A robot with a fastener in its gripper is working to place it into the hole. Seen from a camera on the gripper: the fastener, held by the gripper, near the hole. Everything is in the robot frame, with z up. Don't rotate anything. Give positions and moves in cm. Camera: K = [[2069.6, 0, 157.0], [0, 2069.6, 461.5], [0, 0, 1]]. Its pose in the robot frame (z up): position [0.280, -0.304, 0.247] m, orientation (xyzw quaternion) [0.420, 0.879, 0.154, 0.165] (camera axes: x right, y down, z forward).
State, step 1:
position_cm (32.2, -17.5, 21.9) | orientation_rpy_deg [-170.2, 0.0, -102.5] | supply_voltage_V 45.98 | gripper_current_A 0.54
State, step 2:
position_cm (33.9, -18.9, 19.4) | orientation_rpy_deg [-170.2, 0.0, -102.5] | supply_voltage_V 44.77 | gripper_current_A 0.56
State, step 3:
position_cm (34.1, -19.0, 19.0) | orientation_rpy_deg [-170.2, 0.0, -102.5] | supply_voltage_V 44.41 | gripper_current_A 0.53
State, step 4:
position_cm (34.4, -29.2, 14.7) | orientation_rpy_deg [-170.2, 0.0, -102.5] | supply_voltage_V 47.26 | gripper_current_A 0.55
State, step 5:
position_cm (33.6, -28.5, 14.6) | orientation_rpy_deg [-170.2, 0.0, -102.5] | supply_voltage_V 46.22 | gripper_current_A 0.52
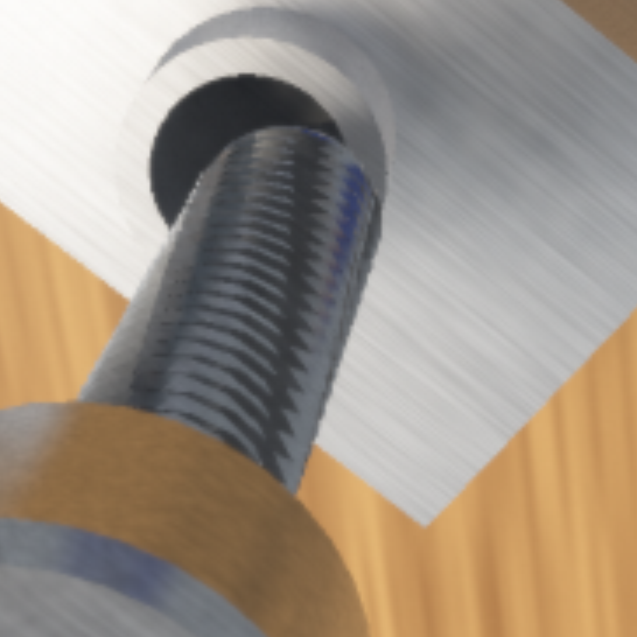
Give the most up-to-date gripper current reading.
0.52 A
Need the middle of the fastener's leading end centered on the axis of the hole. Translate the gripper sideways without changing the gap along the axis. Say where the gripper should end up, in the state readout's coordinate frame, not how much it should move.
(33.6, -28.9, 14.6)
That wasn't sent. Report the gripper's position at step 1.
(32.2, -17.5, 21.9)
